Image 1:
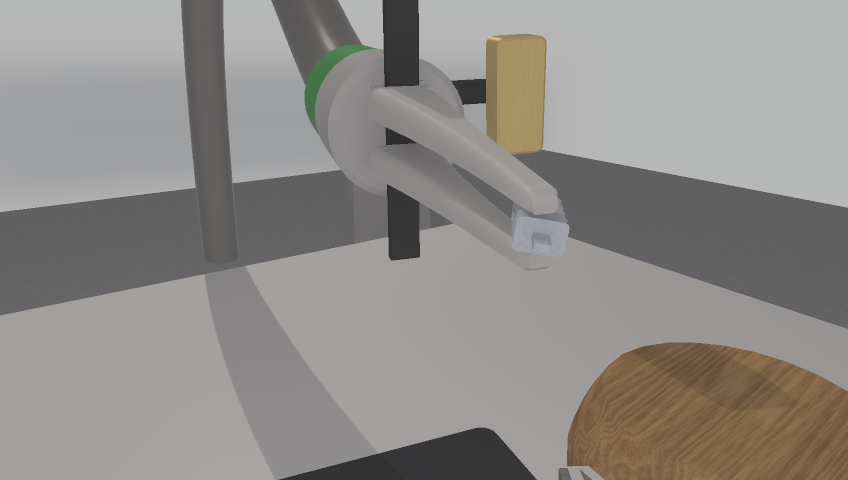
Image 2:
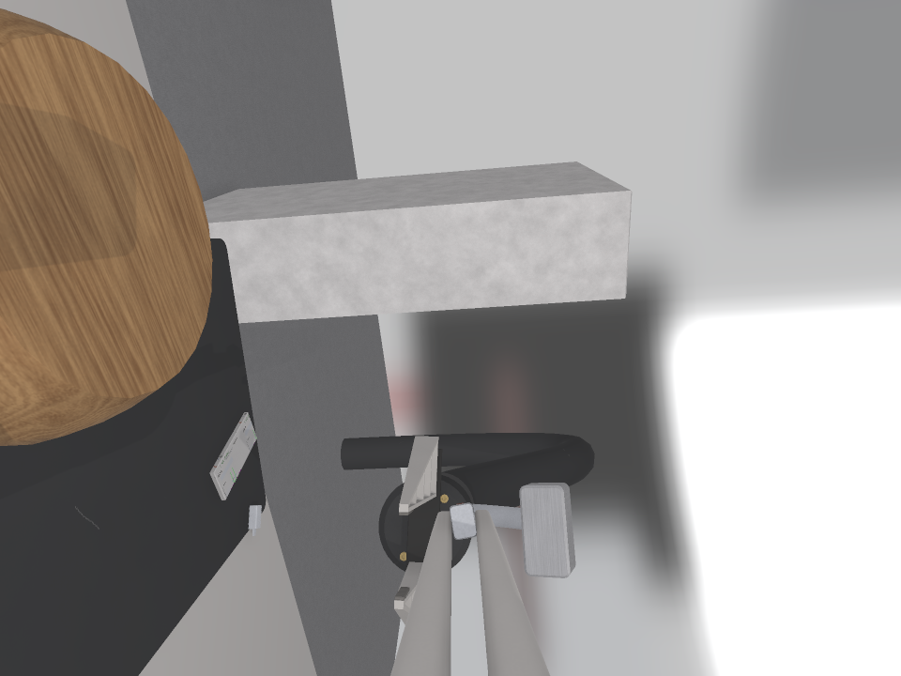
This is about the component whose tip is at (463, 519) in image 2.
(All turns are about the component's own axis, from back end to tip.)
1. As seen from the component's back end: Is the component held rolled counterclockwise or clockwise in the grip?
counterclockwise
